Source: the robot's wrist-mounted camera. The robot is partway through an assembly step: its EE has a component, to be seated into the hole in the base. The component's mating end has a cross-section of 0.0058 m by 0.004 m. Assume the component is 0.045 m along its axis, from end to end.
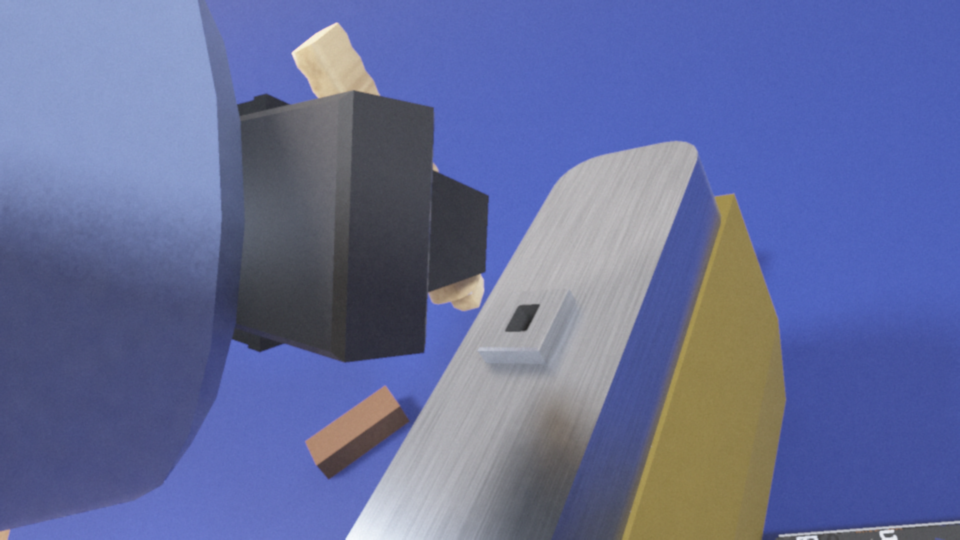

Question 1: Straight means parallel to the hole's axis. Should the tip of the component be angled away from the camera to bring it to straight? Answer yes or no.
yes

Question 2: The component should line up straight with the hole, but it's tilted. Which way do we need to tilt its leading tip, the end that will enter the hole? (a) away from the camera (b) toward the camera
a

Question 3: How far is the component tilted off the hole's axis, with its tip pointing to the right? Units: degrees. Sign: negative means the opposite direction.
-2

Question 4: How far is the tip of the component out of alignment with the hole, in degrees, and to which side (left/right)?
2 degrees, left

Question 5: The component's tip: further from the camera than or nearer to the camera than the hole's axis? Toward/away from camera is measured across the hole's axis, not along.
nearer

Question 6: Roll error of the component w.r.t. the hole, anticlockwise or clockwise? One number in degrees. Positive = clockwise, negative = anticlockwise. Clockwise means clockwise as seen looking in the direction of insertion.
-17

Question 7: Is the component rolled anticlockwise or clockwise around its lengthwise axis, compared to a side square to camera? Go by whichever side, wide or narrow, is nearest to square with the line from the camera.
clockwise

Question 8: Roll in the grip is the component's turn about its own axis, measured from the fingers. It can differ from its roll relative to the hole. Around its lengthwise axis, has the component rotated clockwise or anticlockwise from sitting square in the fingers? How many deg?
28° anticlockwise

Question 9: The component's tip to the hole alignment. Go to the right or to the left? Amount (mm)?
5.2 mm right

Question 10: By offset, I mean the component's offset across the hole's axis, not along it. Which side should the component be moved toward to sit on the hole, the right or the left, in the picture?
right
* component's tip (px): [473, 300]
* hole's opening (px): [522, 317]
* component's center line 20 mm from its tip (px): [411, 197]
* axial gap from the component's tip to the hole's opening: 9.7 mm
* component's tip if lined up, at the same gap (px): [496, 275]
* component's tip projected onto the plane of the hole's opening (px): [501, 342]
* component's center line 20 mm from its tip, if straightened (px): [407, 201]
